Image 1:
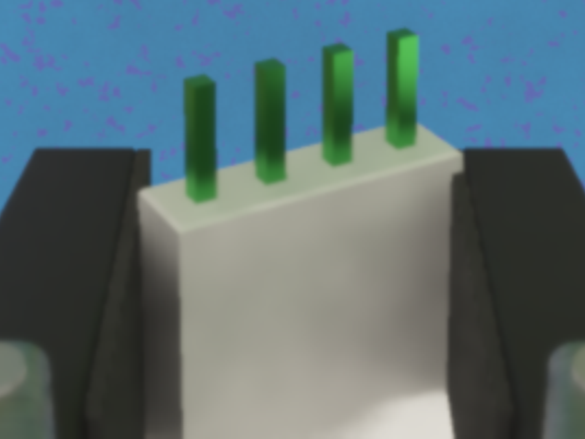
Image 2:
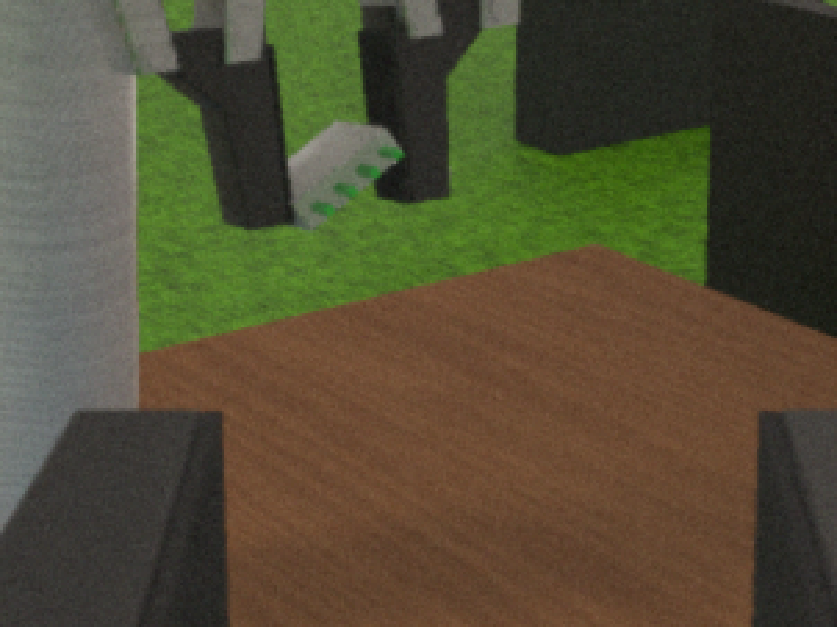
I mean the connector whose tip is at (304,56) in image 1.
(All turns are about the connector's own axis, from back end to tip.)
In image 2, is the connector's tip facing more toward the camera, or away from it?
toward

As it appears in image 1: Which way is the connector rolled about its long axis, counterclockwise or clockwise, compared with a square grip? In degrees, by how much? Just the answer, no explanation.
counterclockwise, 30 degrees
